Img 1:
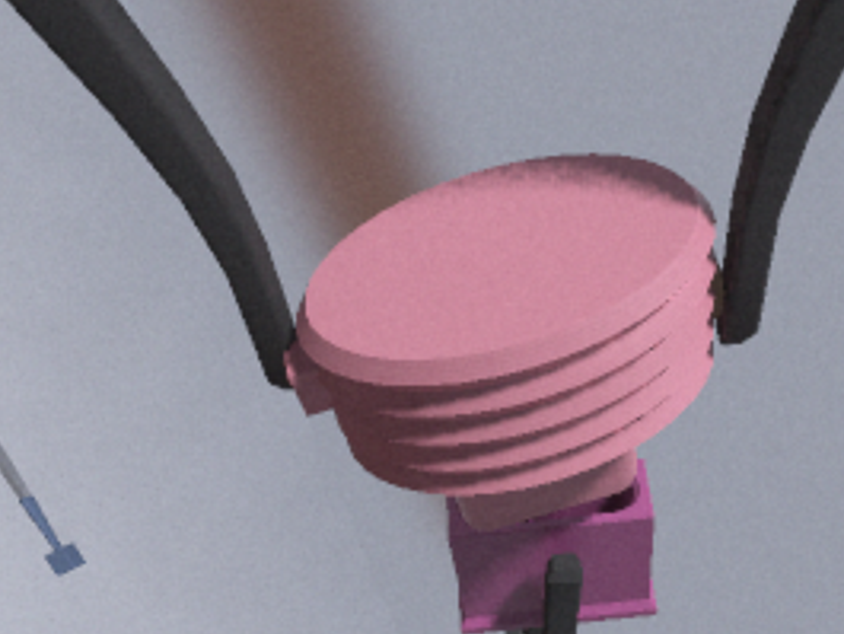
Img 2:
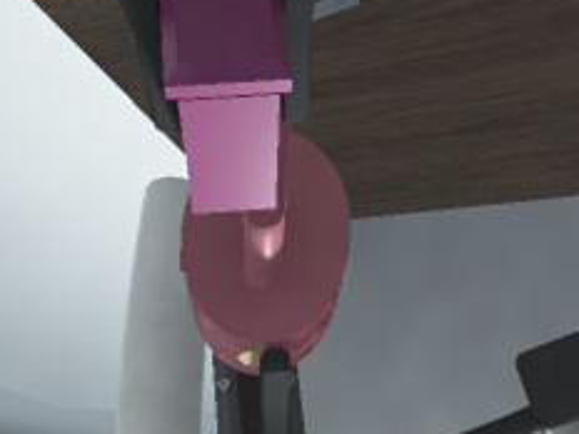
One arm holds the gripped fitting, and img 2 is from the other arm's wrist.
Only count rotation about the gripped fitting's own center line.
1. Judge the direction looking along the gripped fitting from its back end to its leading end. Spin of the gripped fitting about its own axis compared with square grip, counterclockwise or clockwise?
counterclockwise
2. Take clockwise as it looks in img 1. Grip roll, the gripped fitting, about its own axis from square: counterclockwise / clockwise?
counterclockwise
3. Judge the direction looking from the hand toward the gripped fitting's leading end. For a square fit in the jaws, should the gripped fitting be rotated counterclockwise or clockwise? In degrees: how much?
clockwise, 9 degrees
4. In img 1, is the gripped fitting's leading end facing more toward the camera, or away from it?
away
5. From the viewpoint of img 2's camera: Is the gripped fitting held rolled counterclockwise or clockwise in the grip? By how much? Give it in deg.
clockwise, 9 degrees
